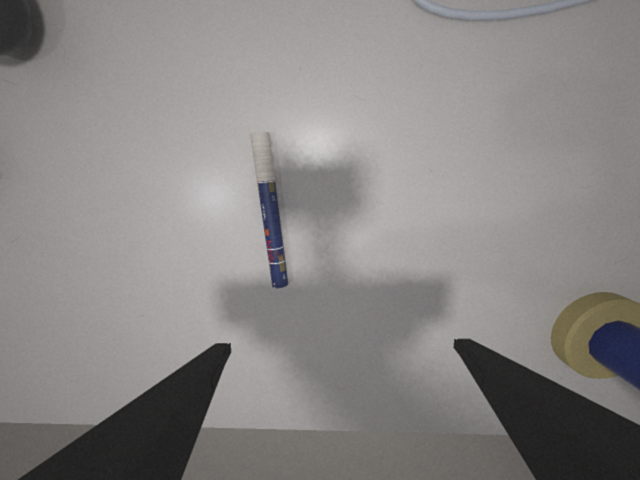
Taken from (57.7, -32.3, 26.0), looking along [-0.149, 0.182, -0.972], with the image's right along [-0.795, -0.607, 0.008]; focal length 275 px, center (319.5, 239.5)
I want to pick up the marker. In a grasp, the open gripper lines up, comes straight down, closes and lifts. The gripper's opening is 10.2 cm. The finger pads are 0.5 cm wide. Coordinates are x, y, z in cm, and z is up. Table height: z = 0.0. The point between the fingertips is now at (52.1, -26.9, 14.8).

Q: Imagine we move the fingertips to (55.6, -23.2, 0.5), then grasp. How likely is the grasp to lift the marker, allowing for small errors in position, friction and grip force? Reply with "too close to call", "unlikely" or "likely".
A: likely

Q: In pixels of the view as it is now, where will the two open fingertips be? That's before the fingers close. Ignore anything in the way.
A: (225, 264) and (330, 262)
